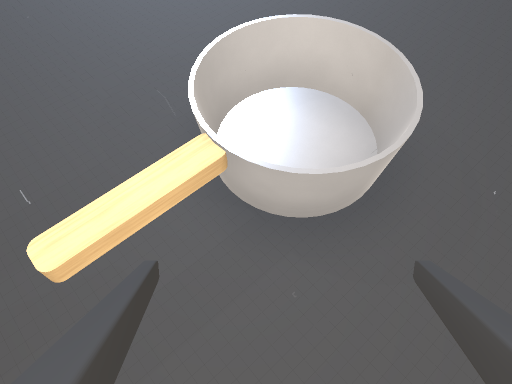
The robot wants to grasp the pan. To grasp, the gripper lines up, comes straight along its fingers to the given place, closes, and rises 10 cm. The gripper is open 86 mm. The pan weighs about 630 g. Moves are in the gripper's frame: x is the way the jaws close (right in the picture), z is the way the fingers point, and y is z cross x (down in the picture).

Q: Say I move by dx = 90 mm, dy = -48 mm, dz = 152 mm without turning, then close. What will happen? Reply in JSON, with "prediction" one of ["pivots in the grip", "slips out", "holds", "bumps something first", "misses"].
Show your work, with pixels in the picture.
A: Open fingertips: (338, 99) and (463, 99)
Their height above the table: 46 mm
Way in: clear.
The fingers overlap it by 30 mm from their tips.
Width at the pads: 8 mm
Once gripped, the pads press on it about 5° from head-on.
Weight: about 630 g
Center of mass: (292, 127)
That's more twist than the pads can resist.
Answer: {"prediction": "pivots in the grip"}

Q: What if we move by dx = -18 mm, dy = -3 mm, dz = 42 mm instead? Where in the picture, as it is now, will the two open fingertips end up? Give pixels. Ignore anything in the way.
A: (140, 217) and (334, 217)

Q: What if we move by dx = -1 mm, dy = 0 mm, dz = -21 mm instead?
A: (137, 304) and (440, 304)
